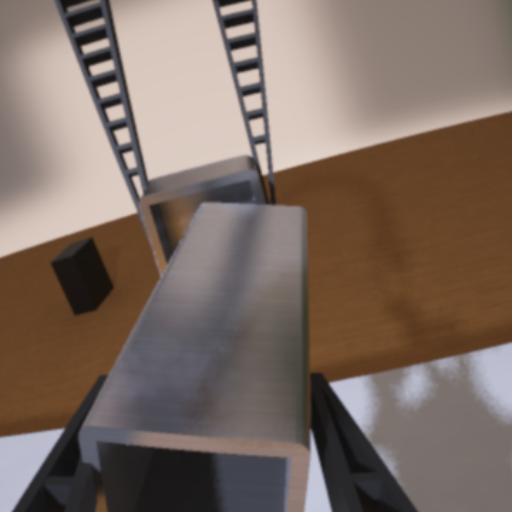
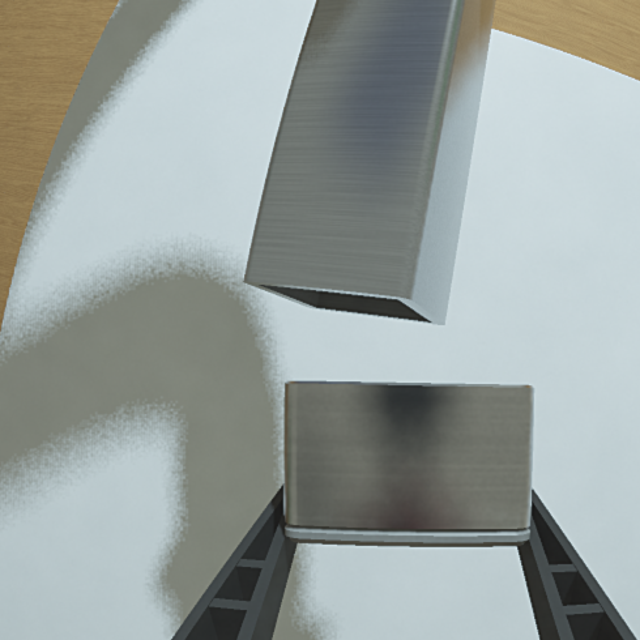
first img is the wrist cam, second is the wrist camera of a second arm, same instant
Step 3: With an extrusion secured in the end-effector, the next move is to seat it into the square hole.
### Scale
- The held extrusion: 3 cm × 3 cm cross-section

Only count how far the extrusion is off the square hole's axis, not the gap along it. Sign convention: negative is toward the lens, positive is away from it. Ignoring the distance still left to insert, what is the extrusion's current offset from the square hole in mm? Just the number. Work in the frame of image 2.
3.0

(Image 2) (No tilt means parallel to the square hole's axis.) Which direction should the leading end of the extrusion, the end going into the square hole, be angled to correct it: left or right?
right

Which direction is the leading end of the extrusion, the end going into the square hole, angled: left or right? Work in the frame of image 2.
left

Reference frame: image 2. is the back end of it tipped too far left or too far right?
right

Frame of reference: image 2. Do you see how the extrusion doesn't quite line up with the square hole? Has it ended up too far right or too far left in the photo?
It's ended up too far left.

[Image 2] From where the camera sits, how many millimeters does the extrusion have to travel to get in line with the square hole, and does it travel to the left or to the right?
10.7 mm, to the right

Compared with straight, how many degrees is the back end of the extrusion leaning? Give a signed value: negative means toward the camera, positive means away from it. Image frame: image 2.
-2°

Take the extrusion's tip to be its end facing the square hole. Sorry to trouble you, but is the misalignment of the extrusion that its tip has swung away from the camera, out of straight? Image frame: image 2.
Yes

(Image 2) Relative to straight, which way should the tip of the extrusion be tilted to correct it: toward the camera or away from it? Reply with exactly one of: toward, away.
toward
